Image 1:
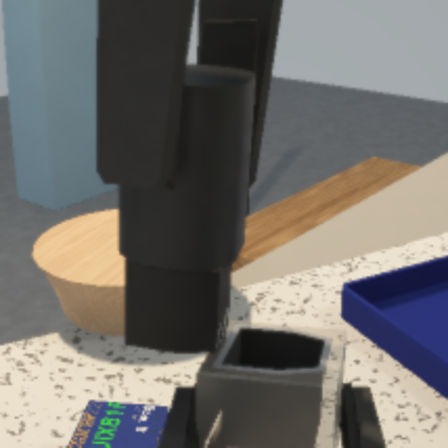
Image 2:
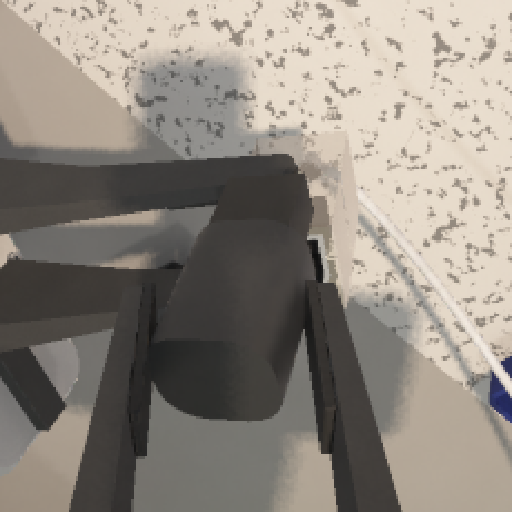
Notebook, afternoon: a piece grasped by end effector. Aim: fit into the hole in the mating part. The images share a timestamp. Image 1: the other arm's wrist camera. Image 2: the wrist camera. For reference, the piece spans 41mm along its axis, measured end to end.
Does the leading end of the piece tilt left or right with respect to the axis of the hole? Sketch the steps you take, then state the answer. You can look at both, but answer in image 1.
Leading end at (180, 332)
30 mm back along its center line: (186, 150)
If it were straight, that would be at (178, 146)
The difference has a component of 9.0 px right
At about 6.77 px/mm, that's 9.0 / 6.77 = 1.3 mm
Its tail end leans asin(1.3 / 30) = 2° that way, so its leading end points left
Answer: left
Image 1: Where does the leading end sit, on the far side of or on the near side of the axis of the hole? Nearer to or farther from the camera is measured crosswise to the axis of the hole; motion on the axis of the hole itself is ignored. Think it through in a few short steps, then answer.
Image 1: leading end at (180, 332), hole at (276, 349)
Image 2: leading end at (275, 205), hole at (286, 271)
Let g be the gap along the axis, d the offset away from image 1's camera, and s the offset to the right in image 1
s ≈ -15.2 mm
In image 1 it looks 2.1 mm out along the axis: 0.9 g + 0.43 d + 0.03 s = 2.1
In image 2 it looks -4.6 mm across the axis (right is positive): 0.84 d + 0.54 s = -4.6
Solving: g = 0.8 mm, d = 4.3 mm
Answer: far side
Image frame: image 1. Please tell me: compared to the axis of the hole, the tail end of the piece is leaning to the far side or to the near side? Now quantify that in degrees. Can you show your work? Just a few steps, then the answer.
If it were straight, the piece would be seen about 66° from end-on
It's seen about 61° from end-on
Its tail end leans 66 - 61 = 5° to the near side, so its leading end points to the far side
Answer: near side, 5 degrees
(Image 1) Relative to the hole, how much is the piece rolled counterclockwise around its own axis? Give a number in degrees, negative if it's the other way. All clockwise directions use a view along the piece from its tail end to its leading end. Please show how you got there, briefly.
Across its leading end, its midline runs from (138, 325) to (222, 338)
Matched to the hole, that would run from (139, 325) to (222, 339)
So it's rolled about 1° counterclockwise
Answer: 1
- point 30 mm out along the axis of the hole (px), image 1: (282, 158)
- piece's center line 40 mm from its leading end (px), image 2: (215, 375)
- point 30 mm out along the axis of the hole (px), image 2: (258, 385)
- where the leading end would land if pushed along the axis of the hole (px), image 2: (275, 203)
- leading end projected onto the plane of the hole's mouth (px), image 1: (180, 337)
